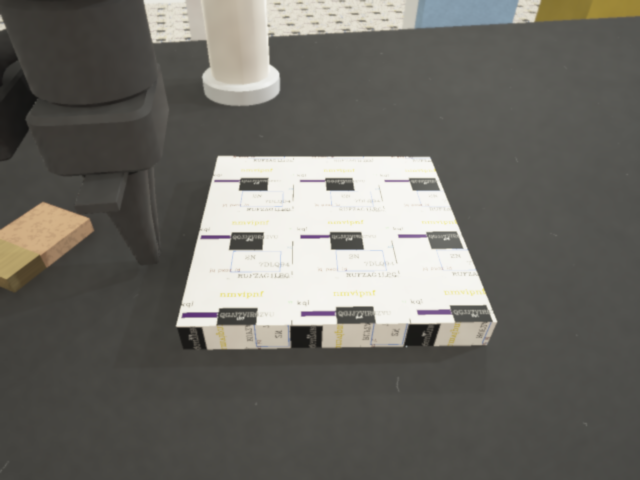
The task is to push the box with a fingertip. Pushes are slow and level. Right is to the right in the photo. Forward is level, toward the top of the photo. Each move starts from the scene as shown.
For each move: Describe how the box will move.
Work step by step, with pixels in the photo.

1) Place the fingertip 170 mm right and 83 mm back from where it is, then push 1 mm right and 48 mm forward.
Center of mass: [330, 235]
Path: [408, 362] to [399, 298]
Looking along the push, its line passes 46 mm right of the center of mass.
Pushing on the right turns it counterclockwise.
Answer: It slides, and turns counterclockwise by about 10° (seen from above).

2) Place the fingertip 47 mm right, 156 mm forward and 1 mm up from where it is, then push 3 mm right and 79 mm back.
Center of mass: [330, 235]
Path: [244, 144] to [236, 193]
Looking along the push, its line passes 75 mm right of the center of mass.
Pushing on the right turns it counterclockwise.
Answer: It slides, and turns counterclockwise by about 15° (seen from above).

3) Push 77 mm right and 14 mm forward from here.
Center of mass: [330, 235]
Path: [150, 256] to [261, 245]
Looking along the push, its line passes 2 mm right of the center of mass.
That leaves almost no lever to turn it.
Answer: It slides along with almost no turn.

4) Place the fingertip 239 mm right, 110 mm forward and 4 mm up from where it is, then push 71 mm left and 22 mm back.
Center of mass: [330, 235]
Path: [456, 172] to [378, 184]
Looking along the push, its line passes 48 mm right of the center of mass.
Pushing on the right turns it counterclockwise.
Answer: It slides, and turns counterclockwise by about 15° (seen from above).

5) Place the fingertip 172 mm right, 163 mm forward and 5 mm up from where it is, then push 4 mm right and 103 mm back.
Center of mass: [330, 235]
Path: [375, 140] to [391, 204]
Looking along the push, its line passes 51 mm left of the center of mass.
Pushing on the left turns it clockwise.
Answer: It slides, and turns clockwise by about 15° (seen from above).

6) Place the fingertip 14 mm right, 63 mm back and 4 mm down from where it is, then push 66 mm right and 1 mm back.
Center of mass: [330, 235]
Path: [146, 333] to [256, 336]
Looking along the push, its line passes 88 mm right of the center of mass.
Pushing on the right turns it counterclockwise.
Answer: It slides, and turns counterclockwise by about 15° (seen from above).
